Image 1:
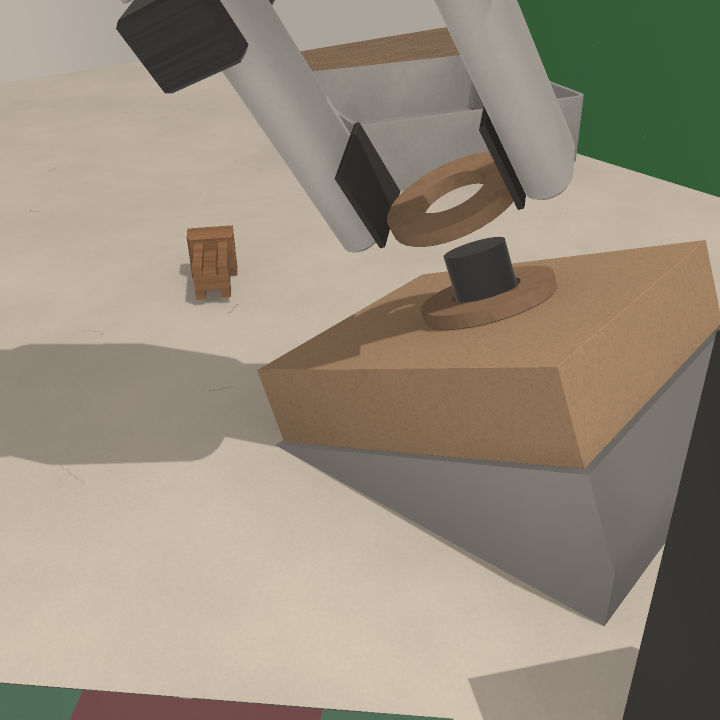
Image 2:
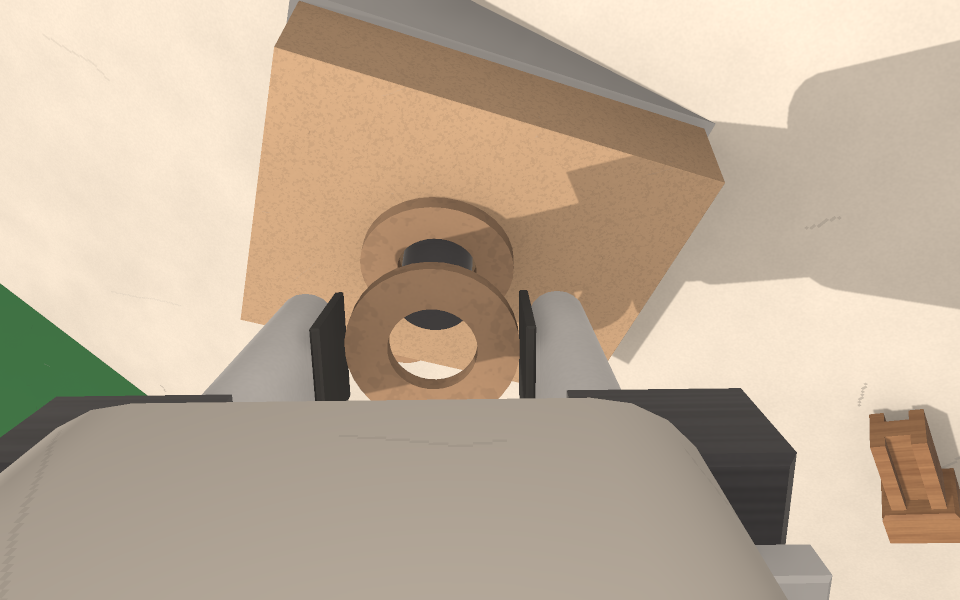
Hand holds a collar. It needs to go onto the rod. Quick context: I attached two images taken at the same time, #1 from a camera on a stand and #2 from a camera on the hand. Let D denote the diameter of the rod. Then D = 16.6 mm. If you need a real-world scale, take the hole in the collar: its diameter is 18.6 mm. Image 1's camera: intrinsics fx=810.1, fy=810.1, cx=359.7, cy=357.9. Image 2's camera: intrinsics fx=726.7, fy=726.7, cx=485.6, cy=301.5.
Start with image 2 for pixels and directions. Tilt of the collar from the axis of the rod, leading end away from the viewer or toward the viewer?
Away
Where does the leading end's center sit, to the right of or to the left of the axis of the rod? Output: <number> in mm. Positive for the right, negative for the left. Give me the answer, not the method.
1
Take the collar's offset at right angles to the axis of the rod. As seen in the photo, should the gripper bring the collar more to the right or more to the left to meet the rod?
It should bring it more to the left.
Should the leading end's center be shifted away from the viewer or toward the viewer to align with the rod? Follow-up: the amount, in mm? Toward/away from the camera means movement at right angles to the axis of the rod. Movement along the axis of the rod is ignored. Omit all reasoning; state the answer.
1 mm away
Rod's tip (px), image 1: (473, 247)
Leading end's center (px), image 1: (457, 204)
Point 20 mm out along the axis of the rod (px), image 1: (452, 172)
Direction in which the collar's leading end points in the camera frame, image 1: [0.45, 0.73, 0.52]
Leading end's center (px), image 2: (433, 341)
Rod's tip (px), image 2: (433, 304)
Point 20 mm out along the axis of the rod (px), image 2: (426, 371)
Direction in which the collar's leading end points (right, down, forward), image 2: [-0.01, -0.41, 0.91]
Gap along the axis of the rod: 12 mm
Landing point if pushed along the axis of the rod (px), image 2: (437, 301)
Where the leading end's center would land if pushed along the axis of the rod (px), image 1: (469, 249)
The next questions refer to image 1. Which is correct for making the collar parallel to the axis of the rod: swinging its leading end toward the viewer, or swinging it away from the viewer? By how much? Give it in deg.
17 degrees toward
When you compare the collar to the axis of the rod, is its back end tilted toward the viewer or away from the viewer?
Toward
